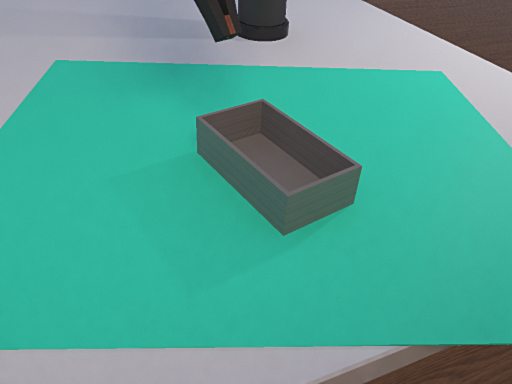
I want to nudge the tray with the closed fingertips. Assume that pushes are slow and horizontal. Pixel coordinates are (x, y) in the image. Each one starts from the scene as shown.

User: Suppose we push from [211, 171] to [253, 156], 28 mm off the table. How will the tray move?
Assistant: It slides along with almost no turn.

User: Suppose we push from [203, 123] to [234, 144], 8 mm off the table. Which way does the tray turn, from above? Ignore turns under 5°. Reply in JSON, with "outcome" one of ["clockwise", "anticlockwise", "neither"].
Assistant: {"outcome": "neither"}

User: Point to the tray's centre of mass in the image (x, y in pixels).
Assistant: [271, 163]
